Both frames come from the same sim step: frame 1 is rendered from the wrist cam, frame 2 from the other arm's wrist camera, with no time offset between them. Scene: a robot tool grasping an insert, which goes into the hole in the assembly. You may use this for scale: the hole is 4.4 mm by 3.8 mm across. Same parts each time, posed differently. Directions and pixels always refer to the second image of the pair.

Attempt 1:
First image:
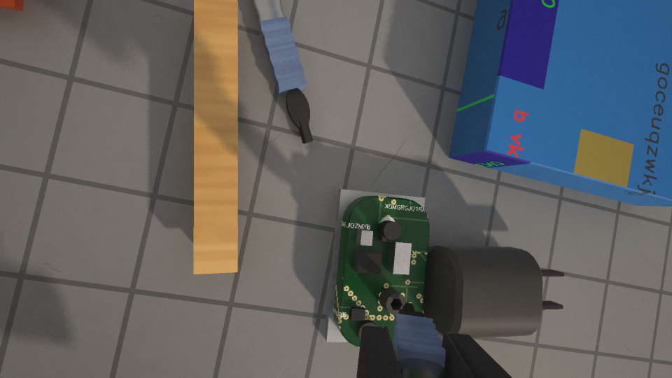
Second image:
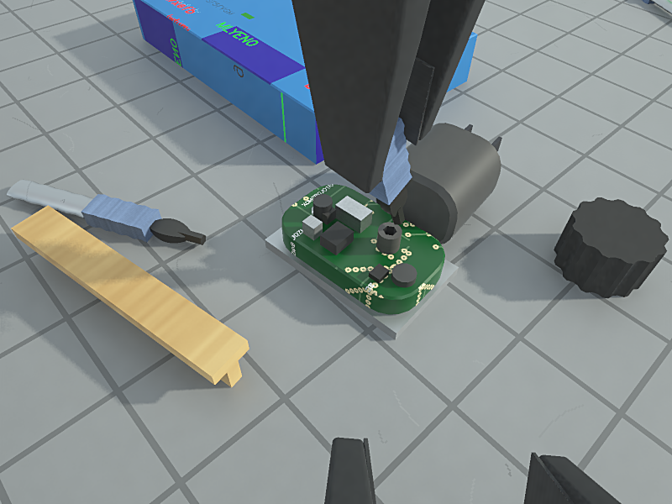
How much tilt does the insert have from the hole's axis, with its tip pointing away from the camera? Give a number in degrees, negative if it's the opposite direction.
18.5
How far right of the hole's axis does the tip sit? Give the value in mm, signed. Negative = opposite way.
2
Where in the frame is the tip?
(398, 219)
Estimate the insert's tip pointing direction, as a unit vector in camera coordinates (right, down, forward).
[0.21, 0.41, 0.89]

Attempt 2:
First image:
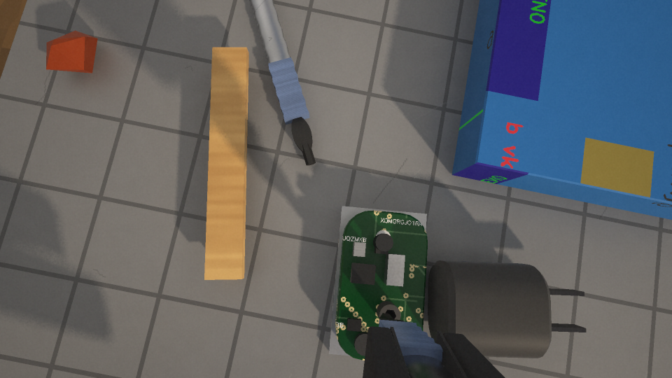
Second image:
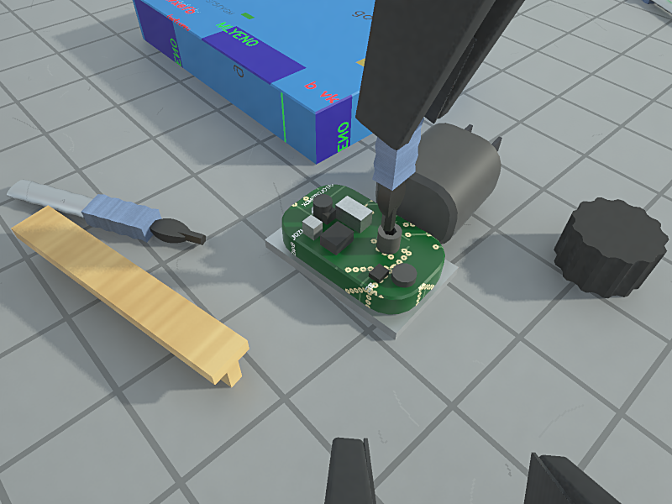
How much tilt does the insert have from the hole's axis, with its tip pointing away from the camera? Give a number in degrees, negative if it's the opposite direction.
0.0
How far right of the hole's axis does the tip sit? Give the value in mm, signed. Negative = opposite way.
-1
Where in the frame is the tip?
(387, 227)
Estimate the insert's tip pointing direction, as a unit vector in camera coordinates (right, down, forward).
[-0.02, 0.66, 0.75]

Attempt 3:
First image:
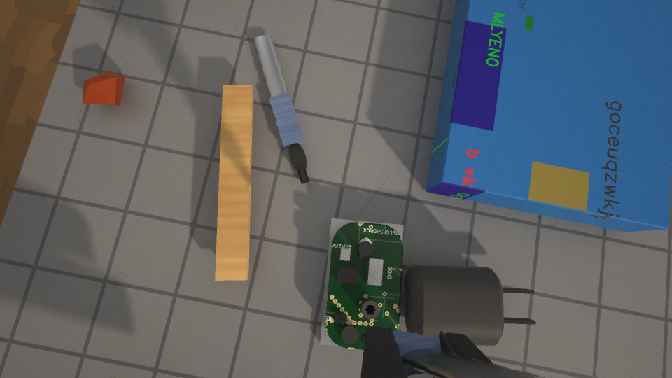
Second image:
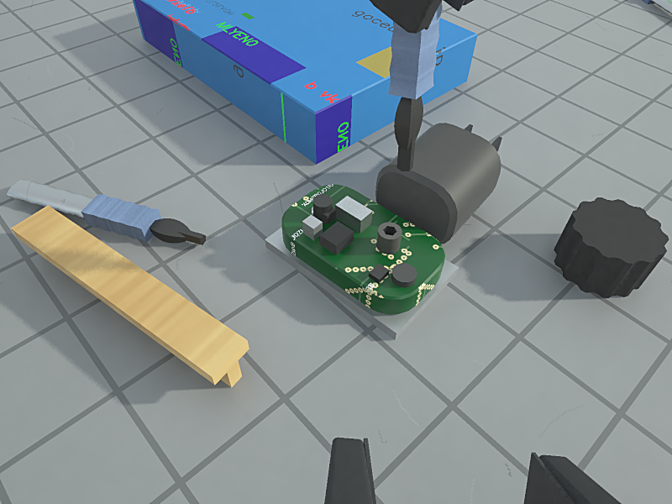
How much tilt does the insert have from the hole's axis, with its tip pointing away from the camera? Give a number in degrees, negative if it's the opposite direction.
-11.5
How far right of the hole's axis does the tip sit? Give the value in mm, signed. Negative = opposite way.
2
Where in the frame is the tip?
(404, 168)
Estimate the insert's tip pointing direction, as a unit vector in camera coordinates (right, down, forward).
[0.00, 0.80, 0.60]

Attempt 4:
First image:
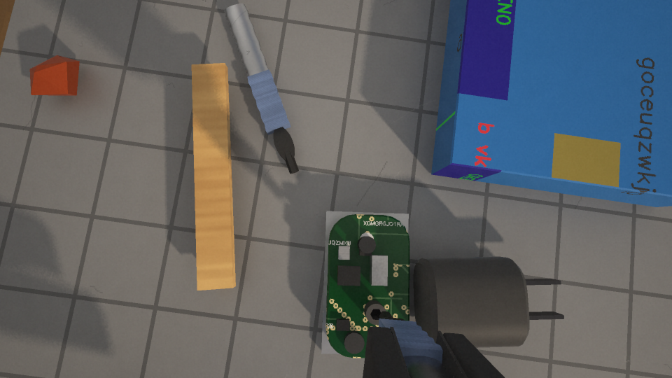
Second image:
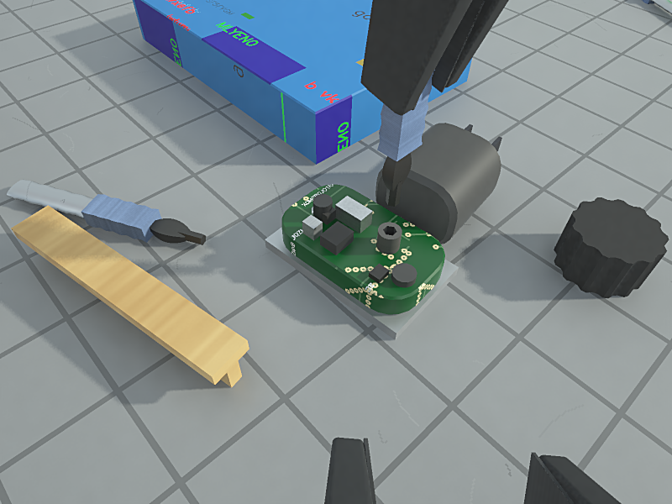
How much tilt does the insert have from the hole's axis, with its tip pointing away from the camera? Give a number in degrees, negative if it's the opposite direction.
0.0
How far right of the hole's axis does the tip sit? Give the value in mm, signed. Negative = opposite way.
0
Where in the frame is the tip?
(392, 202)
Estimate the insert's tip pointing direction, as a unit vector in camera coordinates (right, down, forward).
[-0.02, 0.66, 0.75]

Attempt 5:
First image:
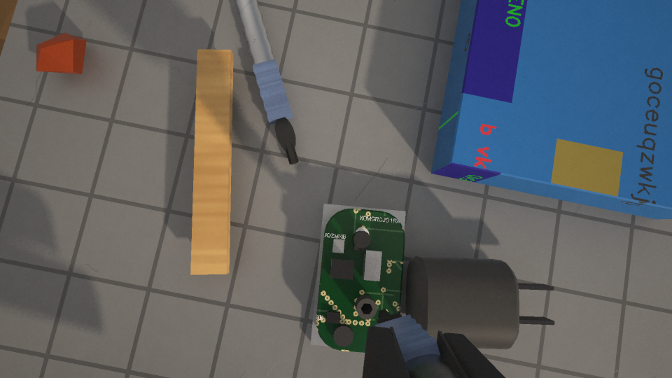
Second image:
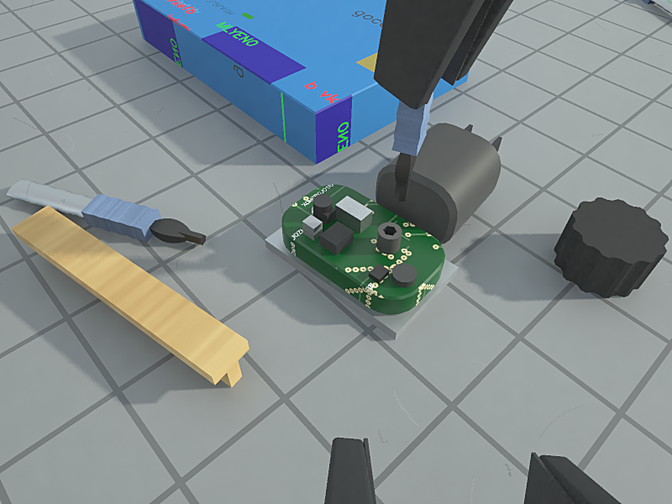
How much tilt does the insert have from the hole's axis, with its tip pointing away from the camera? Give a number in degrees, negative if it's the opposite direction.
-0.6
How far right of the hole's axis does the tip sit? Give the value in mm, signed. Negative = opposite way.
2
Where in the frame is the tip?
(400, 197)
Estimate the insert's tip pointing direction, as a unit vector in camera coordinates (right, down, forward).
[-0.03, 0.67, 0.74]

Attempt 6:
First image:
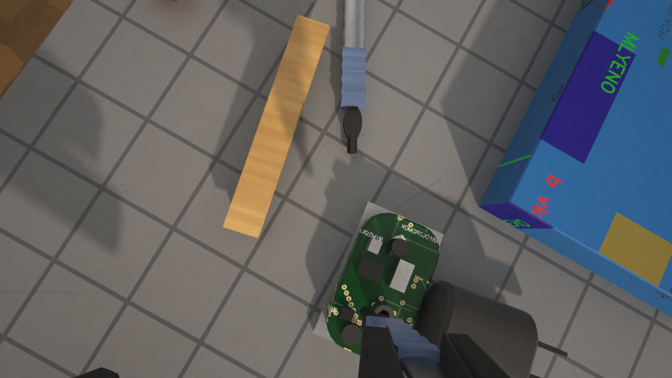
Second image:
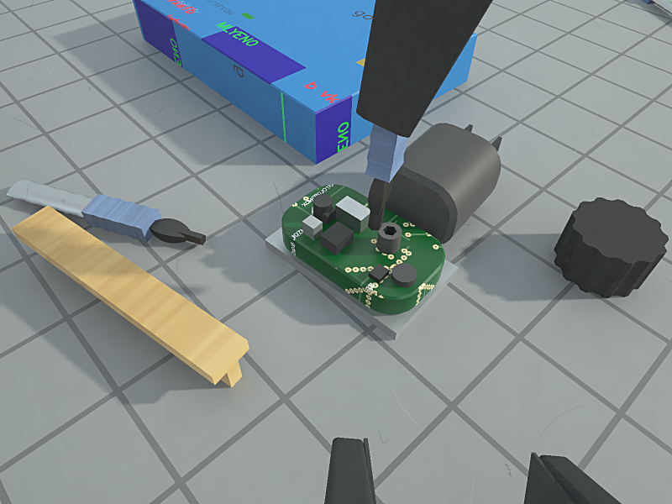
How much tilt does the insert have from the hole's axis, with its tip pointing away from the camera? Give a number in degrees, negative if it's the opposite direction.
-5.5
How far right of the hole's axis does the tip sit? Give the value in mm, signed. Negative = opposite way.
-5
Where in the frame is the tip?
(374, 226)
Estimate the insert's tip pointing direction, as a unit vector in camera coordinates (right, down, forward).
[-0.08, 0.72, 0.69]
